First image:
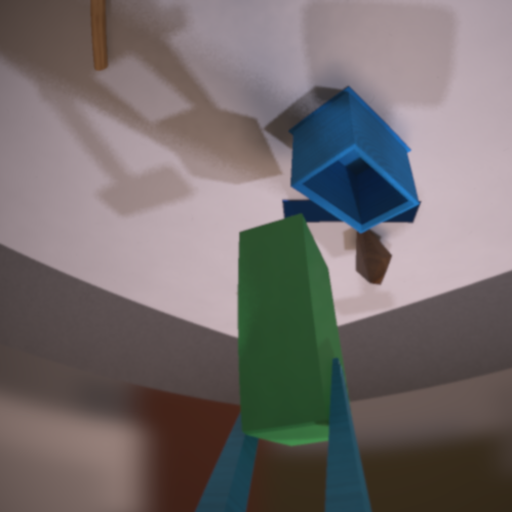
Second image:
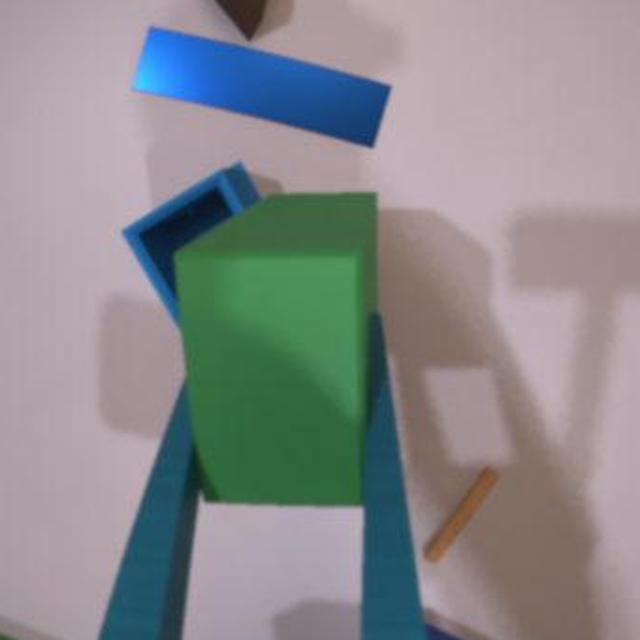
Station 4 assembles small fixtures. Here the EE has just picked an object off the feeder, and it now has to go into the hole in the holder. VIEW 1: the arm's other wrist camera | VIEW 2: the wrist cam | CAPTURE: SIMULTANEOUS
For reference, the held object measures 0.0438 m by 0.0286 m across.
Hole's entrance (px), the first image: (358, 195)
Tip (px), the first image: (287, 249)
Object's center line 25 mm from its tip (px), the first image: (290, 295)
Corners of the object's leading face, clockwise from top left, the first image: (242, 230), (300, 213), (326, 266), (277, 279)
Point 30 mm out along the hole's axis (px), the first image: (363, 247)
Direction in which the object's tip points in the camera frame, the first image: [-0.15, -0.83, 0.53]
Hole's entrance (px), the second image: (211, 273)
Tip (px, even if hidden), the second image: (326, 270)
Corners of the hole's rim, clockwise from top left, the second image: (135, 235), (216, 185), (289, 311), (208, 356)
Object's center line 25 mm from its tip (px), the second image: (315, 293)
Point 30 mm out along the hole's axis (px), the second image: (193, 291)
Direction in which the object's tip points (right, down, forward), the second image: [0.00, -0.32, 0.95]
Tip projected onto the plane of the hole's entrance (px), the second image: (325, 259)
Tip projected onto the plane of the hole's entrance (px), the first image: (288, 212)
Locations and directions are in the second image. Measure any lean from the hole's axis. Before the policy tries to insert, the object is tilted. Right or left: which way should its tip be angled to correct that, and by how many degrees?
Left, 6.2 degrees
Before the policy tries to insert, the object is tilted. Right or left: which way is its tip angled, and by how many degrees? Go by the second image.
Right, 6.2 degrees
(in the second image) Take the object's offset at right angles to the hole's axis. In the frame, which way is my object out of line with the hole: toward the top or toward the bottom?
top
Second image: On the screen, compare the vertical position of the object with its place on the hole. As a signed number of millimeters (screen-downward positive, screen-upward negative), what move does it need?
+3 mm
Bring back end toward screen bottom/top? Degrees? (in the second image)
Toward screen top, 3.5°
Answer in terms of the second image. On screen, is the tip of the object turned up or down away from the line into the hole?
up
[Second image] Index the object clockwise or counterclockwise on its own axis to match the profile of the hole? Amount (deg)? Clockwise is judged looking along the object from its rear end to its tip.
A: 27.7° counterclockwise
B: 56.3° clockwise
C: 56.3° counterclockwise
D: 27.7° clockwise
A
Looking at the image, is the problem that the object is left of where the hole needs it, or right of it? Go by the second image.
It's right of it.
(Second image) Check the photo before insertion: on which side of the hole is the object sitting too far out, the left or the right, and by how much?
The right, 36 mm
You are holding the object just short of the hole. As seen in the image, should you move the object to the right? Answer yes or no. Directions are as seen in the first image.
Yes
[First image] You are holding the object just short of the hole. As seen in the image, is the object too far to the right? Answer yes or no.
No
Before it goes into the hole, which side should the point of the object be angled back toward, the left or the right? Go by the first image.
It should be angled back toward the right.
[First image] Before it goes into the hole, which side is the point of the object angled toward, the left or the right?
It's angled toward the left.
